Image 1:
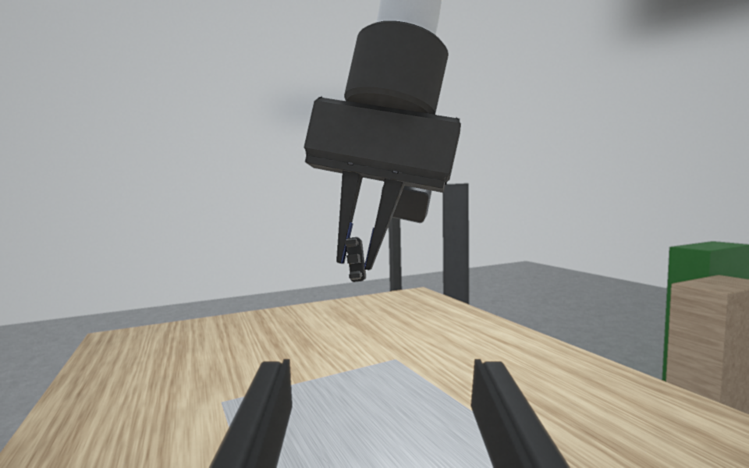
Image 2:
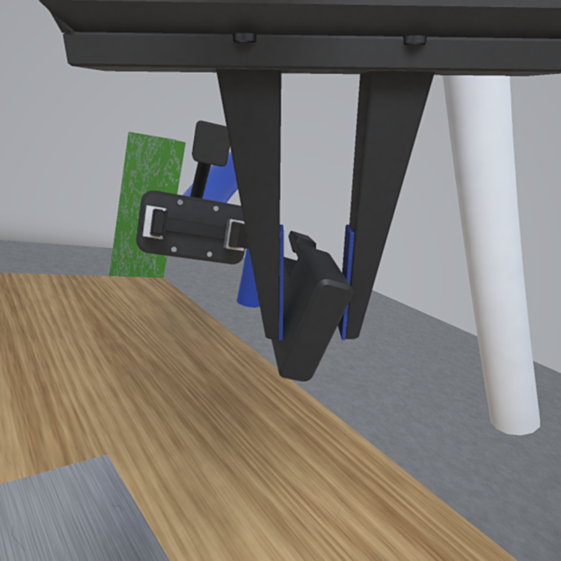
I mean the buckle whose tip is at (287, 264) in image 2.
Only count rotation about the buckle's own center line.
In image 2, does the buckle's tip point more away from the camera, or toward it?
Away
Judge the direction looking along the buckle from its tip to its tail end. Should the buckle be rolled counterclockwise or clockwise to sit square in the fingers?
Clockwise
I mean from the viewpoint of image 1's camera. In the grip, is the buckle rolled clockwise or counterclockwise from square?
Counterclockwise
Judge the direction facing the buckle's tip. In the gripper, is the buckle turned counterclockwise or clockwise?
Counterclockwise
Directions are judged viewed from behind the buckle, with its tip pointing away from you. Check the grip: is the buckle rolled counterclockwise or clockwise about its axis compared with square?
Clockwise
